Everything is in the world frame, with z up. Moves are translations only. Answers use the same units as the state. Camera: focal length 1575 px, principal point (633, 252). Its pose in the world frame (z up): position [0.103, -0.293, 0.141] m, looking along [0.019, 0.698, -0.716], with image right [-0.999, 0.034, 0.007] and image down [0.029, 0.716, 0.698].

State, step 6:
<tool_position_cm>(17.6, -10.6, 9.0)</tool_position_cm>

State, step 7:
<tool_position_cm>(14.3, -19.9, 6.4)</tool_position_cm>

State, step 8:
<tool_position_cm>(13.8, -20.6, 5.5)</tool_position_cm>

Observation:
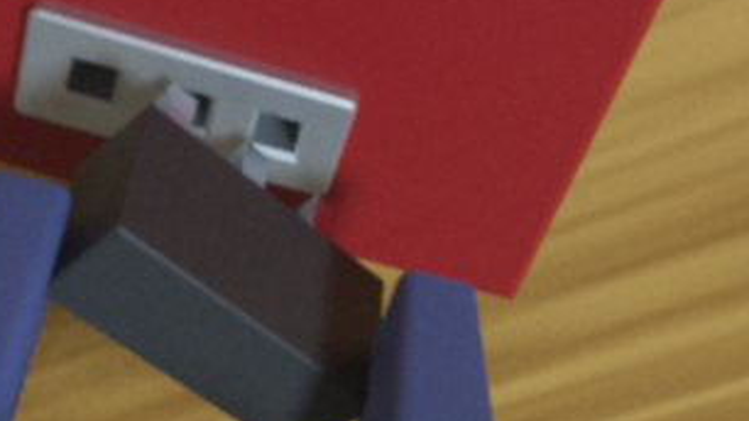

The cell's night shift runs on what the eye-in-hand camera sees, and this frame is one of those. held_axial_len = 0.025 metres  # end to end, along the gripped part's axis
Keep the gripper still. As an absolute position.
(13.8, -20.6, 5.5)
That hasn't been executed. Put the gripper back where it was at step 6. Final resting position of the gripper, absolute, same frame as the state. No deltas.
(17.6, -10.6, 9.0)
